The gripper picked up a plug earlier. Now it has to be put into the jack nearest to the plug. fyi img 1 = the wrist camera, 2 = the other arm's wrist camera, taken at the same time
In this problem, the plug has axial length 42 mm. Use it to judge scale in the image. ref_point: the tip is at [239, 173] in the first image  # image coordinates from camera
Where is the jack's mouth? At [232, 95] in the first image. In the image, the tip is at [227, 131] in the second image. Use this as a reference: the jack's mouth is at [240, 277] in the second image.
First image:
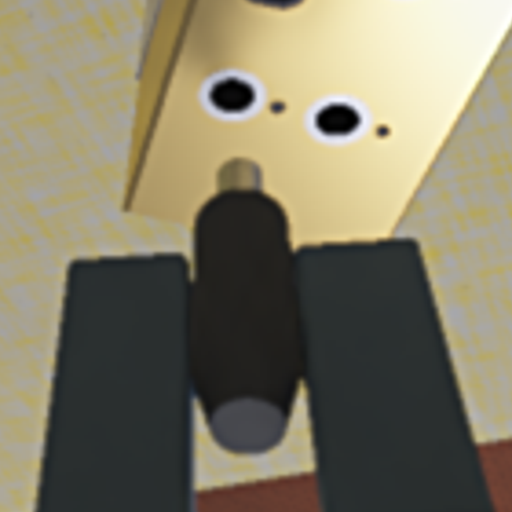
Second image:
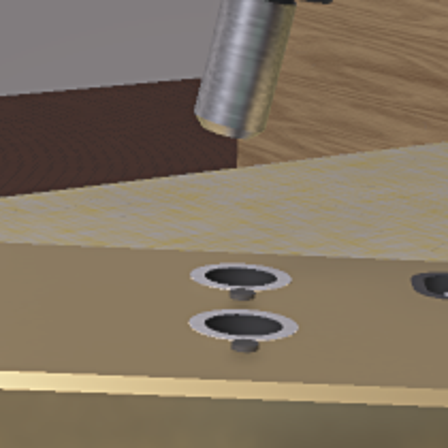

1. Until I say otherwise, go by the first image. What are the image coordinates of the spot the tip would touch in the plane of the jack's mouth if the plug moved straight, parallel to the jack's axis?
[242, 108]

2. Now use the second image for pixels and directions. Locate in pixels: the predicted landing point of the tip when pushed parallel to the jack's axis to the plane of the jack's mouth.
[220, 282]

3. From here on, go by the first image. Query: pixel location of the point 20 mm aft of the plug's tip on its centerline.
[242, 278]

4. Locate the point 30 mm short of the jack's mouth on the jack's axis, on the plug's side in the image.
[223, 281]

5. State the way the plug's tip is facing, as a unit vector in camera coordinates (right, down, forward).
[0.08, -0.57, 0.82]

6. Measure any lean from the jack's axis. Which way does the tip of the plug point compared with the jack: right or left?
Left

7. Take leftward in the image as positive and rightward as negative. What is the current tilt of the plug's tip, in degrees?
2.1°

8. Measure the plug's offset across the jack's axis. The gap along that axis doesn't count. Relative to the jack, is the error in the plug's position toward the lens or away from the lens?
Away from the lens

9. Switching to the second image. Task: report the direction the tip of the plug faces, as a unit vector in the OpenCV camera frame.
[-0.25, 0.89, 0.38]

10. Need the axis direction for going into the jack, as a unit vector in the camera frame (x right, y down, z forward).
[-0.05, 0.91, 0.41]

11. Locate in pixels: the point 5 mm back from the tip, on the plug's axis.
[243, 65]

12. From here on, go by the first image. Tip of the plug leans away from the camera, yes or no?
Yes

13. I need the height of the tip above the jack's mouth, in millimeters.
11.6
